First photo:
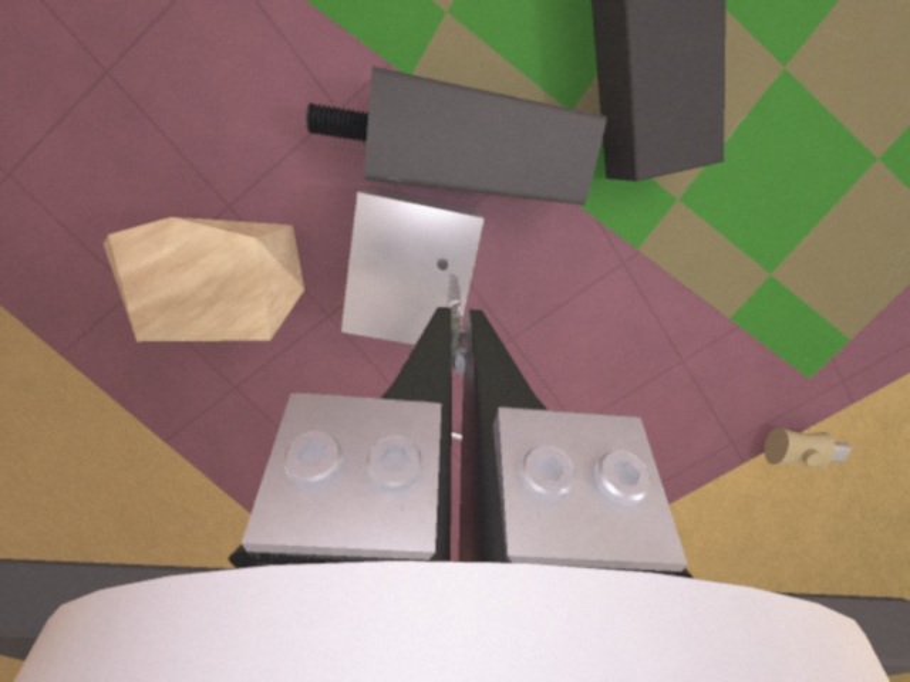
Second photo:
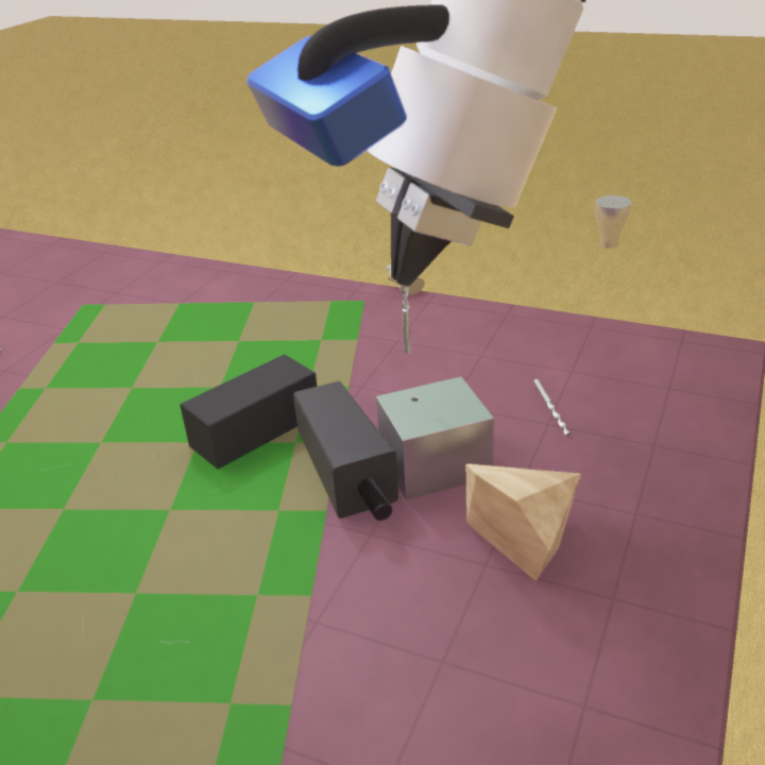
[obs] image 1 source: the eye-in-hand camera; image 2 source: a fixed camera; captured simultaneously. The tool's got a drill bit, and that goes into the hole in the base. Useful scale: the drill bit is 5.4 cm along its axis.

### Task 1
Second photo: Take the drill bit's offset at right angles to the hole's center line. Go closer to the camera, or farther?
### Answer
Closer.

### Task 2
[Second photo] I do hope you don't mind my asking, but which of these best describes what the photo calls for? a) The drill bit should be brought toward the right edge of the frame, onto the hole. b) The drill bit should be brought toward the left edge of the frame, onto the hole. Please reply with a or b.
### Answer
a
